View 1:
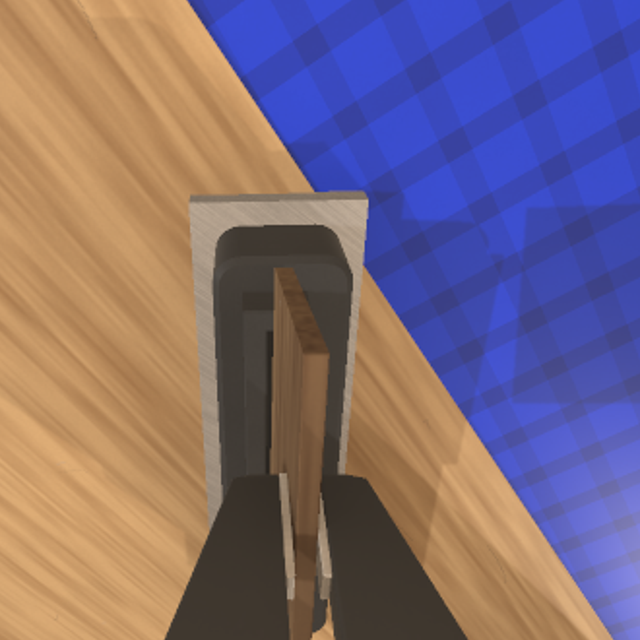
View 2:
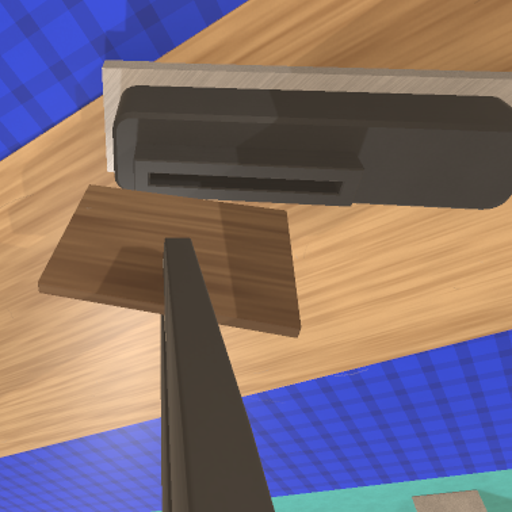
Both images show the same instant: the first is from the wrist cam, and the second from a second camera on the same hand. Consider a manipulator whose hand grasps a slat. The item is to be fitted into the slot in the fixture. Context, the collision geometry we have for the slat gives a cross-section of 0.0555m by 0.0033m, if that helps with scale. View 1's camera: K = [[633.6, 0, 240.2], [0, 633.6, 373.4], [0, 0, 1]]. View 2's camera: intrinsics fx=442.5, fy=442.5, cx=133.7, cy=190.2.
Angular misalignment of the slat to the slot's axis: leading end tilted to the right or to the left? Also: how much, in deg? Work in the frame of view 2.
Right, 5.9°
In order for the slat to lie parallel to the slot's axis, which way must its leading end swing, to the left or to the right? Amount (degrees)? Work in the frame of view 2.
Left, 5.9°
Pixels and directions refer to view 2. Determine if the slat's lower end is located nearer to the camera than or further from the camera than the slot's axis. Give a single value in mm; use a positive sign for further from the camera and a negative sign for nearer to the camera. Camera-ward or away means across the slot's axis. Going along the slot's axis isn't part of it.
-3.2
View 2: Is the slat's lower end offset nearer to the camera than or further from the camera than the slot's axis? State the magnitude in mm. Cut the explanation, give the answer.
Nearer, 3.2 mm
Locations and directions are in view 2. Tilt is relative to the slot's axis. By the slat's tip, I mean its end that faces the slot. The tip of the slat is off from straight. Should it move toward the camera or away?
toward
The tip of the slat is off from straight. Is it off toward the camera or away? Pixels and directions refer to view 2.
away
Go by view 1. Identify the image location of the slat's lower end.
(280, 402)
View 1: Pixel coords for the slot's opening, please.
(275, 440)
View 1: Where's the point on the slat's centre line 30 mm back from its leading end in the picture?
(298, 490)
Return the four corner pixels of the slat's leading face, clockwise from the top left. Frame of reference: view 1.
(274, 267), (292, 267), (284, 513), (269, 514)
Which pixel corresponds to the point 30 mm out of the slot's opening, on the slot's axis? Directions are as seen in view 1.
(283, 538)
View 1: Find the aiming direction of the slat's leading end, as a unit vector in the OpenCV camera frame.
[-0.04, -0.43, 0.90]
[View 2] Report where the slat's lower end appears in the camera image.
(184, 201)
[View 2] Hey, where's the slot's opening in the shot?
(243, 183)
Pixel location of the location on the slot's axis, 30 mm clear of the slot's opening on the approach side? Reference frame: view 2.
(256, 255)
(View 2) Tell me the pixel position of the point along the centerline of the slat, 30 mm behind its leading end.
(169, 276)
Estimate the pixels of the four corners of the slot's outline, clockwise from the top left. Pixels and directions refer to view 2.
(149, 173), (343, 182), (339, 194), (149, 185)
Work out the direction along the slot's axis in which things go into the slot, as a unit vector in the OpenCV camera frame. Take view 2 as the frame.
[0.09, -0.60, 0.80]
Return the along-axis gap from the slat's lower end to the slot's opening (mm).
10.2 mm
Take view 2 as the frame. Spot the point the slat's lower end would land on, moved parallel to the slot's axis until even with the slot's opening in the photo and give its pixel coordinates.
(184, 180)
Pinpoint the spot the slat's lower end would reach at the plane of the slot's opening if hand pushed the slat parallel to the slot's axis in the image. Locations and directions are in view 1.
(277, 375)
